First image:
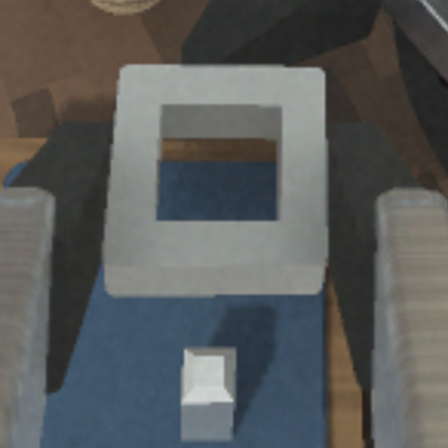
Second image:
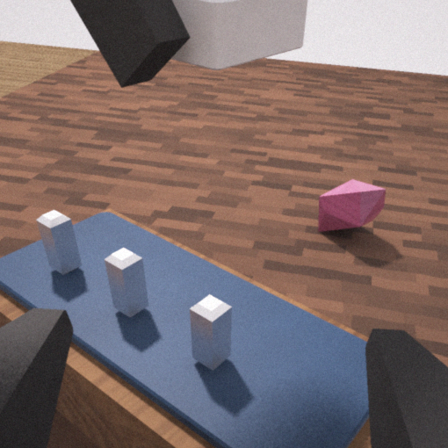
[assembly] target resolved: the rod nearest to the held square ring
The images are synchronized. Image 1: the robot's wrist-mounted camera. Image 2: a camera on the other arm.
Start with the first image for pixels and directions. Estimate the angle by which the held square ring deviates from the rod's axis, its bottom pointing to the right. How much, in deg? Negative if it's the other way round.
0

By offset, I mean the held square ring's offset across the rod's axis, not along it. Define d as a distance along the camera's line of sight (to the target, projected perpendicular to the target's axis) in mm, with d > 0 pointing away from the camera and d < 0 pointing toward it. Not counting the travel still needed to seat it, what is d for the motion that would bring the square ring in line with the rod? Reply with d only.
-0.9

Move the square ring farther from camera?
No
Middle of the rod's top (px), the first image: (209, 371)
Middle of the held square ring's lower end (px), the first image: (218, 193)
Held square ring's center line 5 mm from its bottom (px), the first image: (219, 175)
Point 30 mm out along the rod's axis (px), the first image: (212, 300)
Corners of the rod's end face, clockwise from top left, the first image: (195, 356), (224, 356), (223, 386), (193, 386)
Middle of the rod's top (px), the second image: (210, 302)
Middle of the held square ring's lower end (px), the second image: (209, 45)
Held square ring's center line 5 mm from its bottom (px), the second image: (209, 14)
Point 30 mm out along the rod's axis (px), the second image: (209, 206)
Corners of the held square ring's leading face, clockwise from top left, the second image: (109, 43), (204, 26), (305, 47), (217, 71)
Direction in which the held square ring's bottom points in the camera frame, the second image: [-0.04, 0.75, 0.66]
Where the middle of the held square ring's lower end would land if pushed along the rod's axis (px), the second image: (213, 304)
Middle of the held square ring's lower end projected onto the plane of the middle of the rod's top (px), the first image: (209, 365)
